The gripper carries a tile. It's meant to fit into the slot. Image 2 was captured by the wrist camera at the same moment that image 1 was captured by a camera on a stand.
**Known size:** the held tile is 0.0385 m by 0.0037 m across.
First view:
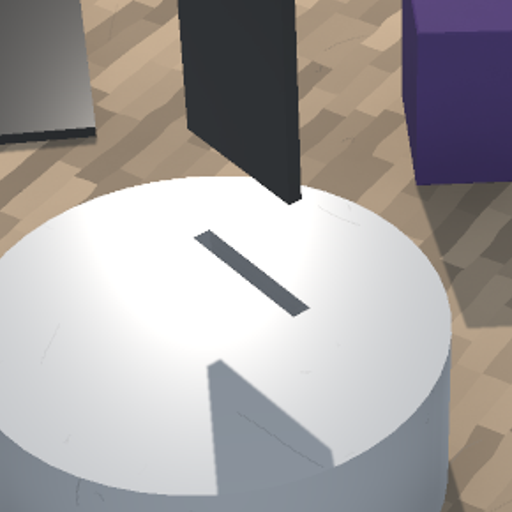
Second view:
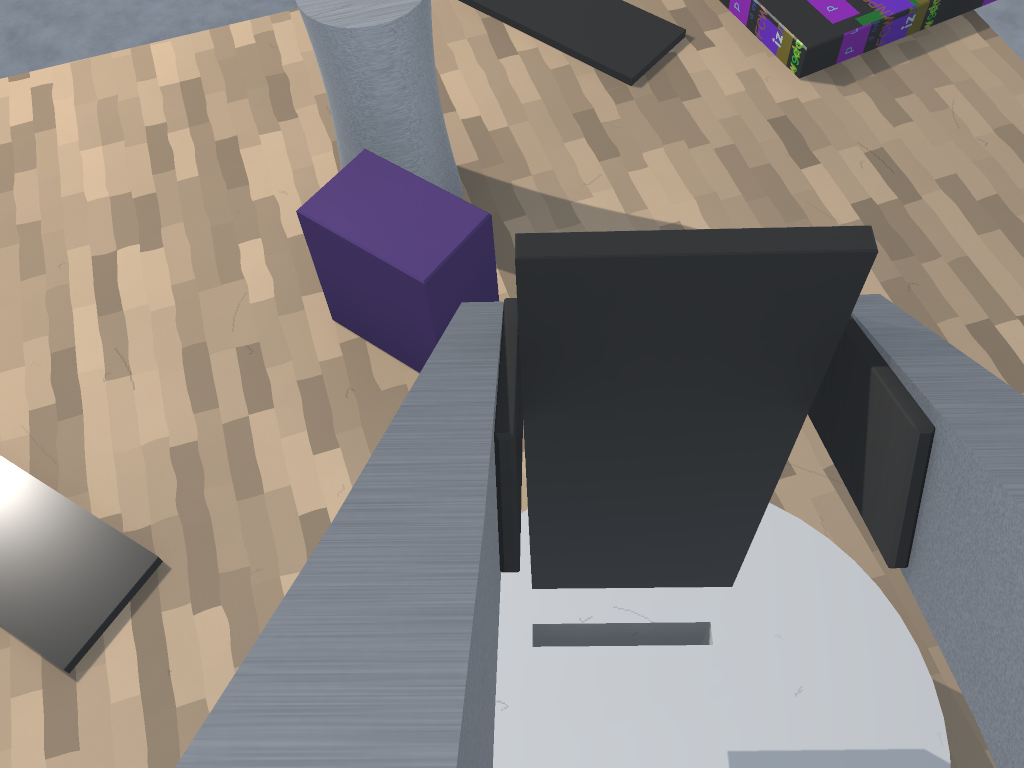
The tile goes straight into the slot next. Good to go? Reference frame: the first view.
Yes. It's lined up and straight, so push it straight in.
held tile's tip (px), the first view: (243, 164)
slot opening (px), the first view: (250, 272)
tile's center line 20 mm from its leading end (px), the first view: (239, 94)
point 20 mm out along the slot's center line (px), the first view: (246, 209)
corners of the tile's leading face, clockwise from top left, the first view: (187, 129), (200, 123), (301, 200), (289, 206)
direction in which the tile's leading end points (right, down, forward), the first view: [-0.10, 0.73, 0.68]
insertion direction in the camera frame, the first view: [-0.09, 0.73, 0.68]
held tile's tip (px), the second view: (631, 579)
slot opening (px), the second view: (621, 634)
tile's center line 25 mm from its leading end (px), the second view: (641, 525)
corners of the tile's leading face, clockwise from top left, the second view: (531, 571), (729, 569), (732, 587), (532, 589)
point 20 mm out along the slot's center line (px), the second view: (627, 603)
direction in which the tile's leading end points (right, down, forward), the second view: [0.04, 0.54, 0.84]
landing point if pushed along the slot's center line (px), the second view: (621, 634)
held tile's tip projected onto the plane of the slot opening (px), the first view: (250, 272)
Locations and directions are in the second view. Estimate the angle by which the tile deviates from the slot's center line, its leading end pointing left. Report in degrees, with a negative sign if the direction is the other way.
0
